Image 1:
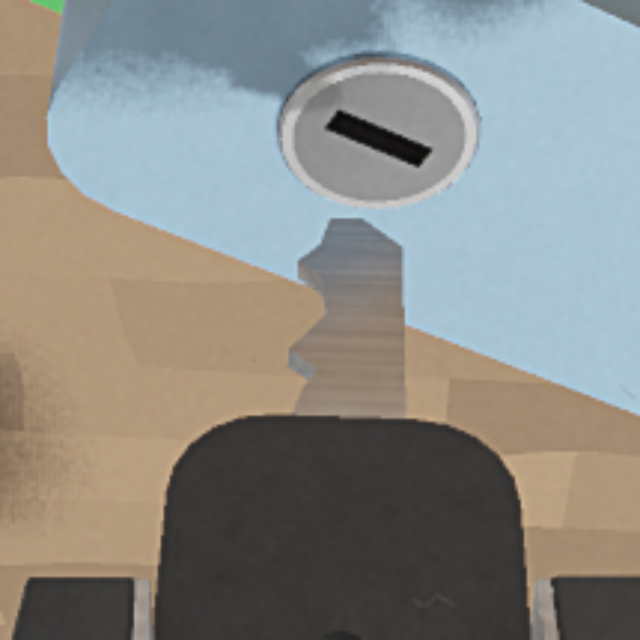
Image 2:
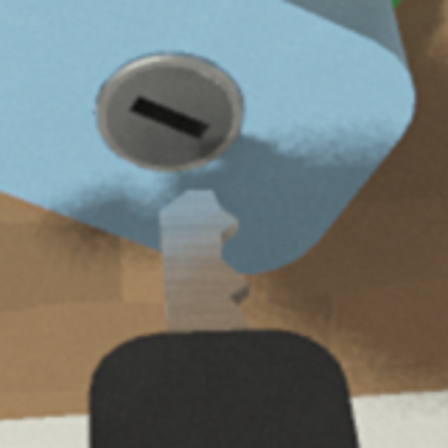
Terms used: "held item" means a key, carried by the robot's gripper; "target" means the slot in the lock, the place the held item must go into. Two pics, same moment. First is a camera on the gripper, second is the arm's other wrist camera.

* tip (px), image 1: [346, 227]
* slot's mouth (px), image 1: [379, 138]
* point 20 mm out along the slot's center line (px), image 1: [387, 313]
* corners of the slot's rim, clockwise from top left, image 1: [338, 108], [434, 148], [418, 167], [323, 128]
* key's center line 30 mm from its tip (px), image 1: [342, 537]
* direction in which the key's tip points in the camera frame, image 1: [0.04, -0.58, 0.82]
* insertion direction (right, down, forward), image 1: [0.01, -0.59, 0.81]
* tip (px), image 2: [199, 197]
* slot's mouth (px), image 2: [169, 117]
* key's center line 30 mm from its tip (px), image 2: [220, 416]
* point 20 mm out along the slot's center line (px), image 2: [172, 237]
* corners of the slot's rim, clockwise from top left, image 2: [138, 95], [210, 124], [199, 139], [128, 110]
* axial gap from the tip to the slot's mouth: 12.2 mm
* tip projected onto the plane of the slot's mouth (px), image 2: [195, 127]
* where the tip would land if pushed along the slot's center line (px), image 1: [343, 125]
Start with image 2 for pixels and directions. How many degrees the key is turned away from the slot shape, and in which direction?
28.2° counterclockwise
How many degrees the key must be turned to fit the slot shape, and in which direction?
28.2° clockwise
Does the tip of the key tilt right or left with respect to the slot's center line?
left
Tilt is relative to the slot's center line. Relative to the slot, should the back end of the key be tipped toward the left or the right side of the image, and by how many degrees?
Toward the left side, 1.8 degrees
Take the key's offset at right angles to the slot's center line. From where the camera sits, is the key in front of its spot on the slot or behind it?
behind
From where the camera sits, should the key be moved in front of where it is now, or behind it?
in front
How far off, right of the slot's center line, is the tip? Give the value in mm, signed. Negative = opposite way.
3.1
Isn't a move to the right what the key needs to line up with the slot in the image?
No
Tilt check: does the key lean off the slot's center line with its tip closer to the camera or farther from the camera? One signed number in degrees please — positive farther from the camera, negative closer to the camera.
-0.9
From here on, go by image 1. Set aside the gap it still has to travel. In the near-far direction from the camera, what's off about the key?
It's too near the camera.
